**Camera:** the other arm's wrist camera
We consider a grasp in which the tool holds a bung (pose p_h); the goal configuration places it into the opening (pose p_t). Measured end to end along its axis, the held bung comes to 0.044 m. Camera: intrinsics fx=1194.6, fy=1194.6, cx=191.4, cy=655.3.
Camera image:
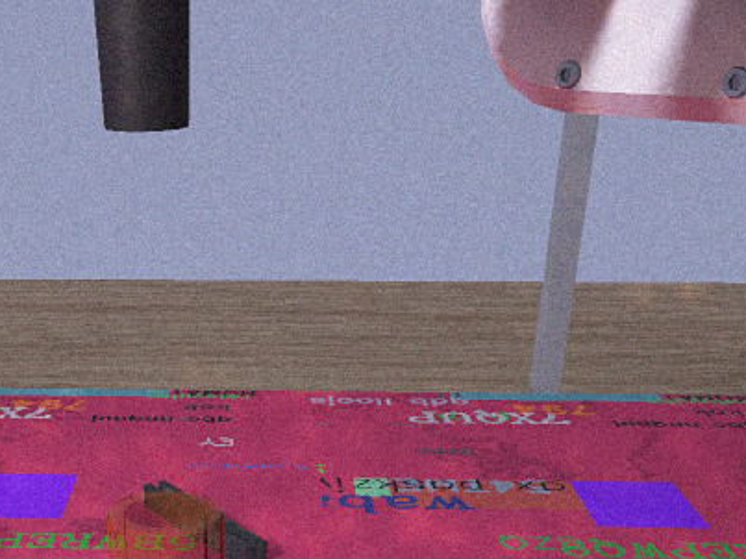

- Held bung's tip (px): (146, 126)
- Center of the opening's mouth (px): (165, 511)
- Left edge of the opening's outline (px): (123, 512)
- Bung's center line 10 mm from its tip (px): (143, 38)
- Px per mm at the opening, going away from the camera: 2.5
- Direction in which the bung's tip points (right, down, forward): [0.02, 0.87, 0.50]
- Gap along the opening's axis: 52.9 mm
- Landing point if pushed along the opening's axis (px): (155, 514)

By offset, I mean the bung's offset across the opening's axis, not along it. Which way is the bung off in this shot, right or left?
It's off to the left.

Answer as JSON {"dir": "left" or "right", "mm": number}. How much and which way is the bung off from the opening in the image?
{"dir": "left", "mm": 1.6}

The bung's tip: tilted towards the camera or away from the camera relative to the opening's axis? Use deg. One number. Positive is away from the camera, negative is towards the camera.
1
